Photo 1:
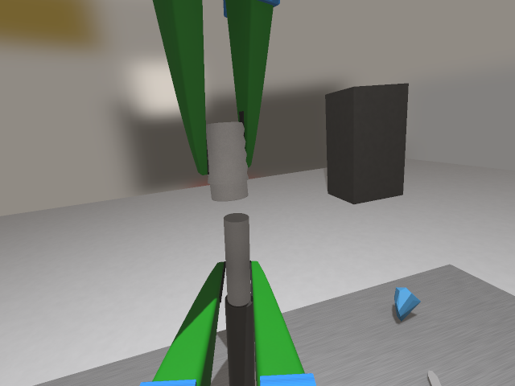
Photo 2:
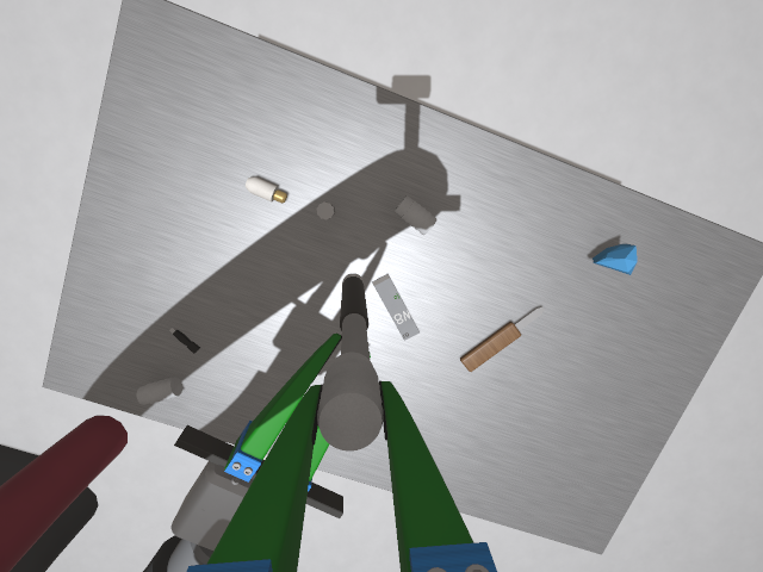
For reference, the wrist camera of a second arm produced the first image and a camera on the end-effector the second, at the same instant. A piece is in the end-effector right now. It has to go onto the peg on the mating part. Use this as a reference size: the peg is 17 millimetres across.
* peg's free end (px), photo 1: (236, 217)
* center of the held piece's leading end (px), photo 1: (230, 197)
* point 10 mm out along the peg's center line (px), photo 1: (235, 203)
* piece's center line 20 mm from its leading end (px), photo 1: (226, 166)
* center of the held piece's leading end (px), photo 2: (351, 374)
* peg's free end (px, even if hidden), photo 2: (355, 367)
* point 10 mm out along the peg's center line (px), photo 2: (355, 376)
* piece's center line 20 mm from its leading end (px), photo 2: (351, 391)
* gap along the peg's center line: 13.7 mm
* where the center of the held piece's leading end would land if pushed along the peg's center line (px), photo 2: (351, 361)
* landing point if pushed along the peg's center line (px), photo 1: (230, 216)

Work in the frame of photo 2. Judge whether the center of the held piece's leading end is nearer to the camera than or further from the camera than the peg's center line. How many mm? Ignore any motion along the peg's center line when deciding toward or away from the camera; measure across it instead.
3.5 mm nearer

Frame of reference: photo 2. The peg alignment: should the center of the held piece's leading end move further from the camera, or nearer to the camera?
further

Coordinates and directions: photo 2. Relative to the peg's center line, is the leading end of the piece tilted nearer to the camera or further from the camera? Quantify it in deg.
6 degrees further

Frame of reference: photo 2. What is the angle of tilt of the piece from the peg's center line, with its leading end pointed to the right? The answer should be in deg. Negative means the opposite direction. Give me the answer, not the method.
+1
